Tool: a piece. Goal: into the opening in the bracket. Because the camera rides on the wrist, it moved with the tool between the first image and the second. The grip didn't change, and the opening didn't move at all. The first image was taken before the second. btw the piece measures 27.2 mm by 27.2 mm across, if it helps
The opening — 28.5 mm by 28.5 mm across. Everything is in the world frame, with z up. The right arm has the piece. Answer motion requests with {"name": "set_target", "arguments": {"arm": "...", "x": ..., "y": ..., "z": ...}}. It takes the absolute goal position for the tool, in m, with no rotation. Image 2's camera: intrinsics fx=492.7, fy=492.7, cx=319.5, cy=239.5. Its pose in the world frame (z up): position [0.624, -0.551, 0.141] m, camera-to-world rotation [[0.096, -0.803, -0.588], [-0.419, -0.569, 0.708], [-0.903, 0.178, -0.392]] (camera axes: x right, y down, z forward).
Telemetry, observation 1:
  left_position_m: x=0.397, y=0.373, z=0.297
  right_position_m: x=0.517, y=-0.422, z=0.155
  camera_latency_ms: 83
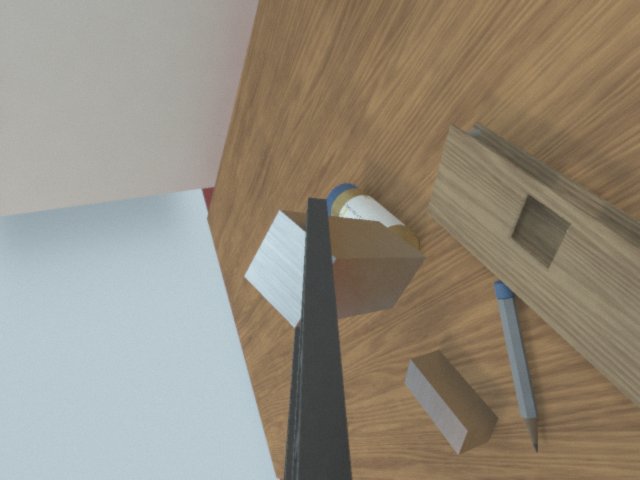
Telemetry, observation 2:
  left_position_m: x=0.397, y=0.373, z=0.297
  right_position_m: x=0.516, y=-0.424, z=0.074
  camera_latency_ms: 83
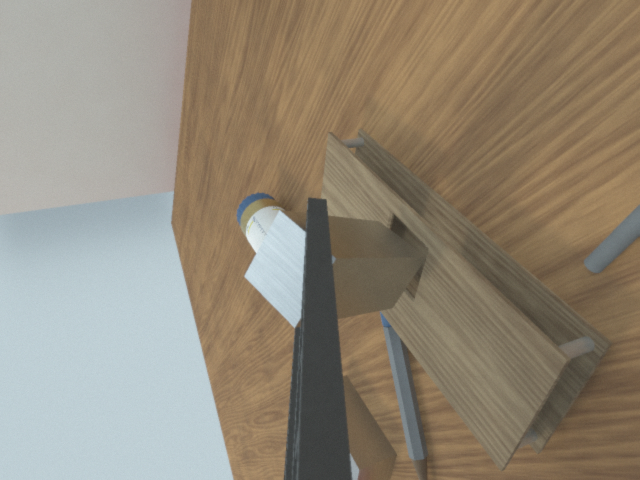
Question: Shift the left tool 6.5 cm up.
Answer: {"name": "set_target", "arguments": {"arm": "left", "x": 0.397, "y": 0.373, "z": 0.362}}
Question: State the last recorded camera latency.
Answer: 83 ms
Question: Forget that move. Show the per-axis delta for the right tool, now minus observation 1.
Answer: x=-0.001, y=-0.002, z=-0.081
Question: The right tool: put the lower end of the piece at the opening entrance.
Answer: {"name": "set_target", "arguments": {"arm": "right", "x": 0.515, "y": -0.420, "z": 0.063}}
